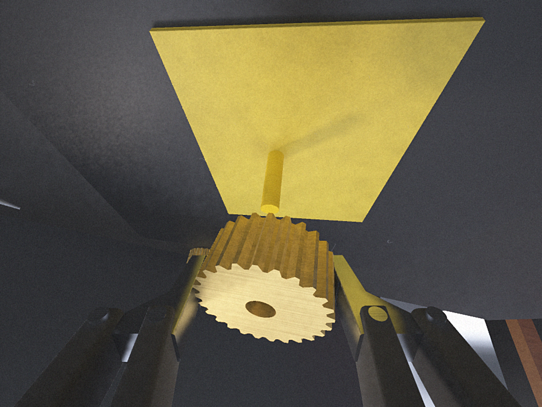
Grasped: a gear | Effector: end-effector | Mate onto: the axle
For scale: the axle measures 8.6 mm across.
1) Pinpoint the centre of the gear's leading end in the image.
(272, 257)
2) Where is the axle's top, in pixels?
(269, 209)
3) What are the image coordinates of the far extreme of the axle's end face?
(269, 213)
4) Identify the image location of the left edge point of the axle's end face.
(260, 208)
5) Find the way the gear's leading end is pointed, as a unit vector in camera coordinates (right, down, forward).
[0.21, -0.61, 0.77]
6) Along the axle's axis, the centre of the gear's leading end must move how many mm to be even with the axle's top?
24.6 mm
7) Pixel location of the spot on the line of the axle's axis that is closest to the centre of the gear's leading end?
(263, 262)
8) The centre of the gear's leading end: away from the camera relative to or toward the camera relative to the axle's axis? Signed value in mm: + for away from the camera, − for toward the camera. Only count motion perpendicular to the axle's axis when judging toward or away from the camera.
-7.6
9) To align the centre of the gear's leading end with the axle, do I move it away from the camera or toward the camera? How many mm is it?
away, 7.6 mm
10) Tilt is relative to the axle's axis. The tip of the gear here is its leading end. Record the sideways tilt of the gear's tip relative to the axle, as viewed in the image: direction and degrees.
Right, 6.8°
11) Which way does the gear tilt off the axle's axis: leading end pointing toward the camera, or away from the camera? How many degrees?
away, 19.4 degrees
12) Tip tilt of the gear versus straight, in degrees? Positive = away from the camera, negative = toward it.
+19.4°
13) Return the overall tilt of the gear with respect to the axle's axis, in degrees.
20.5 degrees
